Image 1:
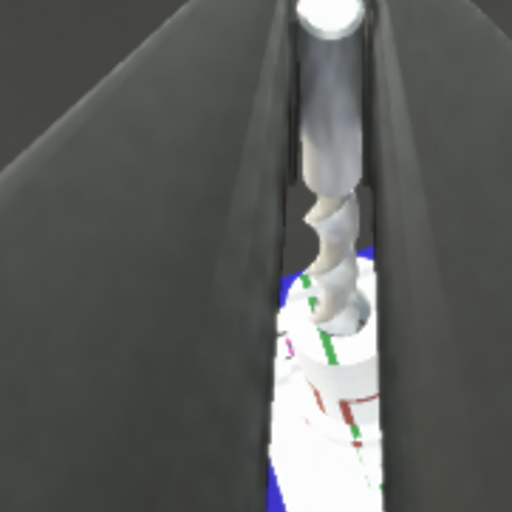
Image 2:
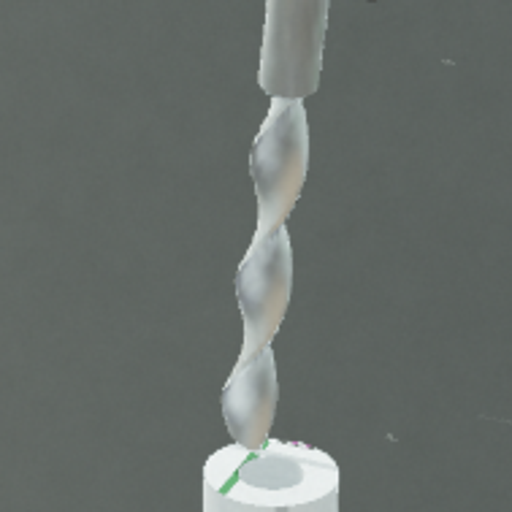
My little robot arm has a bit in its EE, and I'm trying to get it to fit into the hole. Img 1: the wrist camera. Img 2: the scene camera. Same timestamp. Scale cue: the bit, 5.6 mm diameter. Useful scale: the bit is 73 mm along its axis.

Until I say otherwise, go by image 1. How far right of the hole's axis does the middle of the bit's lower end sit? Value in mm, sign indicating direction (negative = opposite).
-1.5
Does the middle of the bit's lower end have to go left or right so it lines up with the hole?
right
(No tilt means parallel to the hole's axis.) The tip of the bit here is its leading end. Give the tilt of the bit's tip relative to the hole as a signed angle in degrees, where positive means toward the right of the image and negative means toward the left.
-6°
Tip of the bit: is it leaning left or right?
Left.
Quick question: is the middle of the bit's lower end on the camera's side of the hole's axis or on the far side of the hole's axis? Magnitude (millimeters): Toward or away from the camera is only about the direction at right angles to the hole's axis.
4.0 mm to the camera's side
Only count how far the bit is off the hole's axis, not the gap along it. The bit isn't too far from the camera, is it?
No, it isn't.
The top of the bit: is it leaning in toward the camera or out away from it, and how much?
In toward the camera, 5 degrees
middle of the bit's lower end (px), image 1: (333, 323)
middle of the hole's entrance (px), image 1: (342, 309)
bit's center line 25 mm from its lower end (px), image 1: (332, 235)
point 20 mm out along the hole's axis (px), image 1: (320, 234)
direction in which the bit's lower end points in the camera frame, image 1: [-0.04, 0.52, 0.85]
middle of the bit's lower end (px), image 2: (244, 435)
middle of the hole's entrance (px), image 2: (271, 472)
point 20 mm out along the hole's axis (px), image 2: (280, 297)
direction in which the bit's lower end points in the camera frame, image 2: [-0.03, 0.74, 0.67]
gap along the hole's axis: 5.9 mm
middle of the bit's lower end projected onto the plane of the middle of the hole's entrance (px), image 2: (242, 486)
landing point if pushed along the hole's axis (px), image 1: (339, 343)
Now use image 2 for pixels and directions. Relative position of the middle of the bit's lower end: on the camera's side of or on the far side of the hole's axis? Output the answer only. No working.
camera's side
